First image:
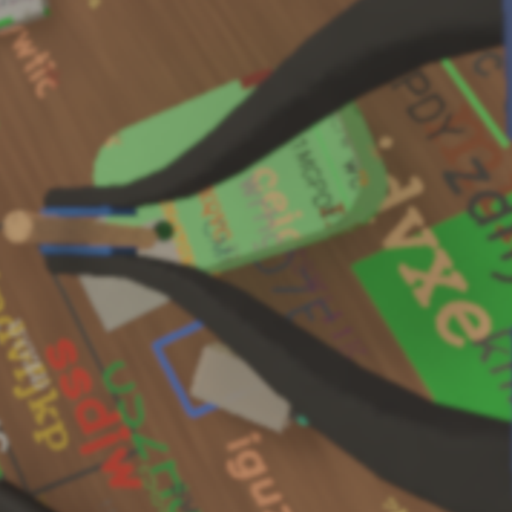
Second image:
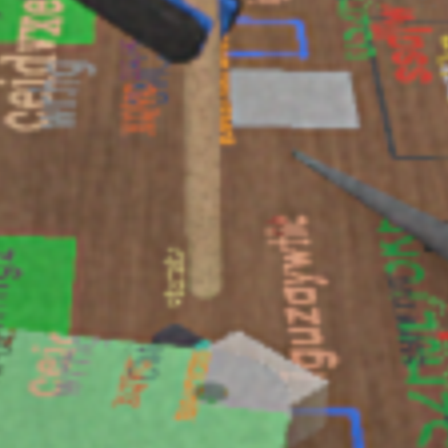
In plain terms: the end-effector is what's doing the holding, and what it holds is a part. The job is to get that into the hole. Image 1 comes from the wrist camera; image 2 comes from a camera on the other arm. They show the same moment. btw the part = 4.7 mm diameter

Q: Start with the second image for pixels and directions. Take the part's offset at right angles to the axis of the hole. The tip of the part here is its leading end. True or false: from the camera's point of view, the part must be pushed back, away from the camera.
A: False

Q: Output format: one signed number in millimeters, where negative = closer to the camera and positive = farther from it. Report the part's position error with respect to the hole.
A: 2

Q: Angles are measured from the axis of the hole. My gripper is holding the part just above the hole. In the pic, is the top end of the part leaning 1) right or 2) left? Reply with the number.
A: 2

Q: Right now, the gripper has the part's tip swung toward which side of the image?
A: Right
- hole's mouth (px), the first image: (163, 230)
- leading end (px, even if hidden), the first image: (148, 238)
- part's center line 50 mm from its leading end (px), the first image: (43, 229)
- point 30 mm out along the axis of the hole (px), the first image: (106, 231)
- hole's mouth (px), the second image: (211, 392)
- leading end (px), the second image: (205, 295)
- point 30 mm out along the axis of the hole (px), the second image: (219, 211)
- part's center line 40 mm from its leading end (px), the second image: (200, 37)
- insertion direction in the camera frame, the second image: [-0.07, 0.86, 0.50]
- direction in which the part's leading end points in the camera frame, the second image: [-0.02, 0.85, 0.52]
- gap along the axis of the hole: 15 mm
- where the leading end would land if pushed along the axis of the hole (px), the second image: (201, 381)
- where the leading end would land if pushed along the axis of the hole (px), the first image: (174, 238)

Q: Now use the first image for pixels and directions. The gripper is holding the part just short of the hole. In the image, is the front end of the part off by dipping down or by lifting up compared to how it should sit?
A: down

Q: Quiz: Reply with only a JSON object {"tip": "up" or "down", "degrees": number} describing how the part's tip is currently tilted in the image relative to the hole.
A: {"tip": "down", "degrees": 2}
